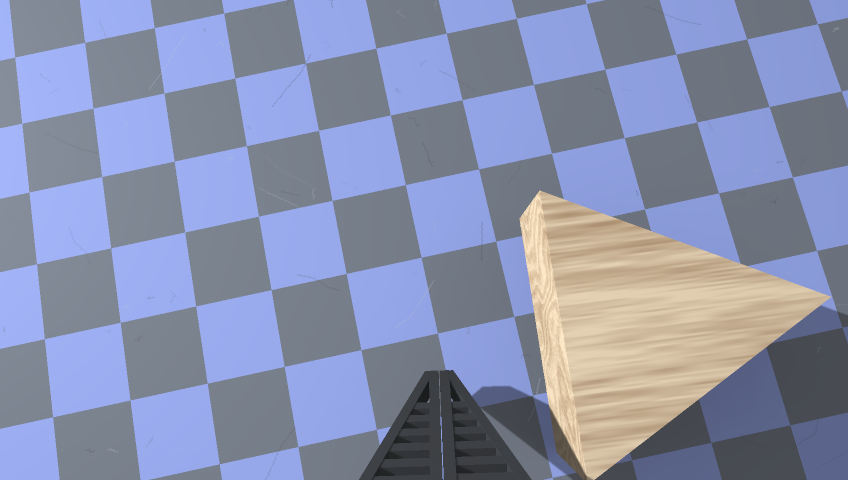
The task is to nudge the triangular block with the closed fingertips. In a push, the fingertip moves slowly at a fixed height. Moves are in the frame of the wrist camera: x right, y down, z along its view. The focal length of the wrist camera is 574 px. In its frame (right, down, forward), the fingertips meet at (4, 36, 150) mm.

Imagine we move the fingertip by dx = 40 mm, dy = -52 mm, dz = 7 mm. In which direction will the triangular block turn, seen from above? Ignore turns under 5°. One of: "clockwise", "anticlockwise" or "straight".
clockwise

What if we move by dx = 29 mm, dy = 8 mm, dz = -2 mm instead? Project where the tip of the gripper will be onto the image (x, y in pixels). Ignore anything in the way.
(551, 410)
